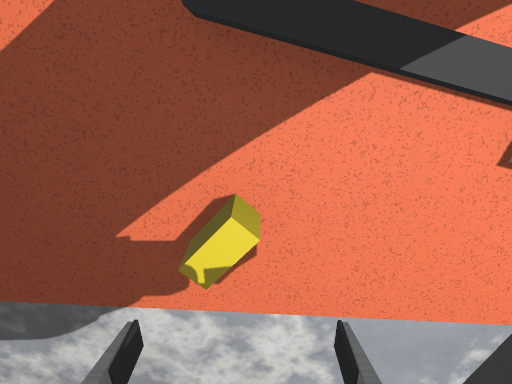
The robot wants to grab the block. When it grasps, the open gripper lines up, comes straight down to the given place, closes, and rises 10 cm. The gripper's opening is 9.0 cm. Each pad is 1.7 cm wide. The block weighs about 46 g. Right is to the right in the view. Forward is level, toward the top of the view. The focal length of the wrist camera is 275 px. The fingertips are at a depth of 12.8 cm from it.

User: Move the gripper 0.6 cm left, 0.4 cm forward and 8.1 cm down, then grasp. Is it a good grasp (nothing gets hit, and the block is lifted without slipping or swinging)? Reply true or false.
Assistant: true

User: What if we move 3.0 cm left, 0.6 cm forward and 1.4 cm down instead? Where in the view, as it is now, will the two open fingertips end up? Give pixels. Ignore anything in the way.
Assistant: (91, 300) and (269, 300)

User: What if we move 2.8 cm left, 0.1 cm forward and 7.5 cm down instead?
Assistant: (143, 242) and (268, 242)

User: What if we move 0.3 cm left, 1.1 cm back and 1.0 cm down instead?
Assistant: (145, 331) and (321, 332)

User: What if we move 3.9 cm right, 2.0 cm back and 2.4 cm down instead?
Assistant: (232, 323) and (390, 324)

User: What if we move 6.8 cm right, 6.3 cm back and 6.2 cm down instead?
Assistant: (276, 324) and (395, 324)
